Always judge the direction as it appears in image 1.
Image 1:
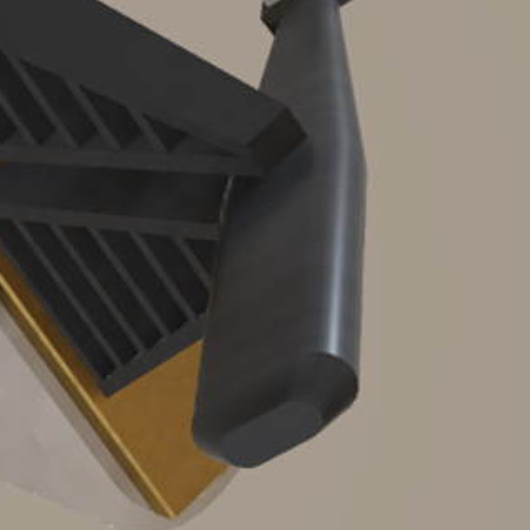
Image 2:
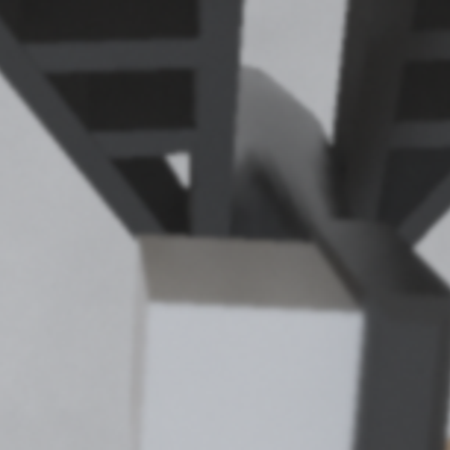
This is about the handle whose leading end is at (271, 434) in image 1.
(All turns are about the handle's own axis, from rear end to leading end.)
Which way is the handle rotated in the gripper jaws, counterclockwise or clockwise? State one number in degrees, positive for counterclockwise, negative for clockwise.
4.7
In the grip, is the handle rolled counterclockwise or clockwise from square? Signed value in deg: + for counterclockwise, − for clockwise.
4.7
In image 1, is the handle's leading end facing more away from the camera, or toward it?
Toward
